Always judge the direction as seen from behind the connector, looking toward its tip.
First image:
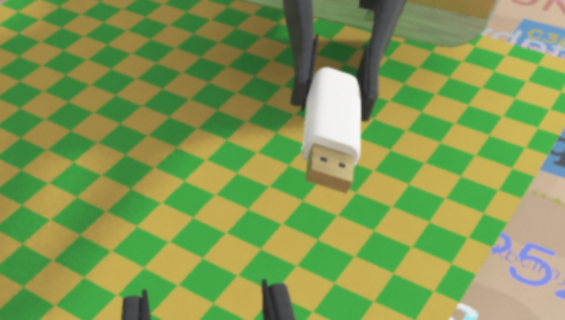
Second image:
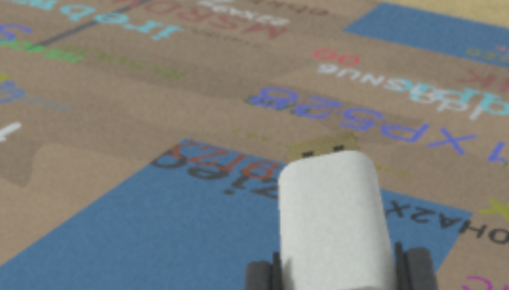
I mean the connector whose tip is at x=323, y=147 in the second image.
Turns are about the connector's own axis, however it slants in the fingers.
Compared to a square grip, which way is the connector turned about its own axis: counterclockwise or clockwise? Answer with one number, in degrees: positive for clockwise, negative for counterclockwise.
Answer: -6.5
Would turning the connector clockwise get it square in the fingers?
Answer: yes
